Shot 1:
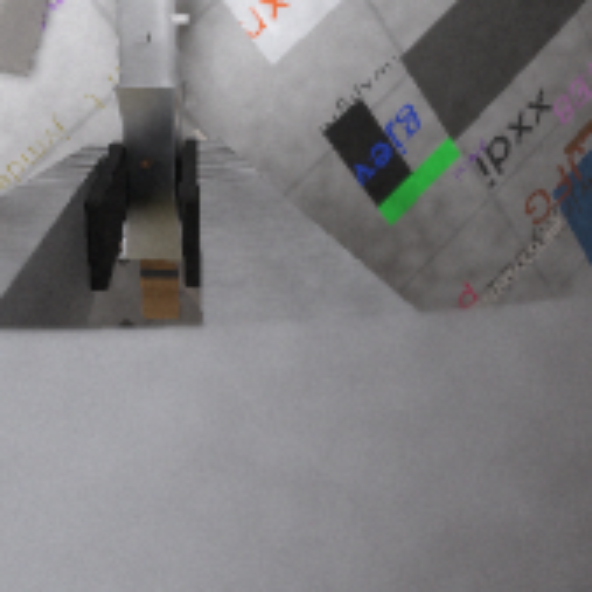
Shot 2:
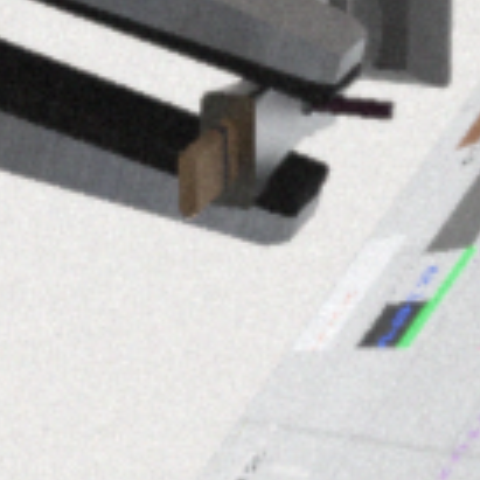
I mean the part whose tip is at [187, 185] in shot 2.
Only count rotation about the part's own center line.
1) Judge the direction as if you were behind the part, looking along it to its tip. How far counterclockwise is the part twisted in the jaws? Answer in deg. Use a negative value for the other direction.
-15
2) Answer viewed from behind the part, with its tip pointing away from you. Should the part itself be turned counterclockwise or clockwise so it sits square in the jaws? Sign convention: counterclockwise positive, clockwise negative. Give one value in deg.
+15
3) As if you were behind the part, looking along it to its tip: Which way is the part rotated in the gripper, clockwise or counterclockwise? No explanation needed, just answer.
clockwise
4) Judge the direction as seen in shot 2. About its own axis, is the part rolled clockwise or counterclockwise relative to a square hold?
counterclockwise
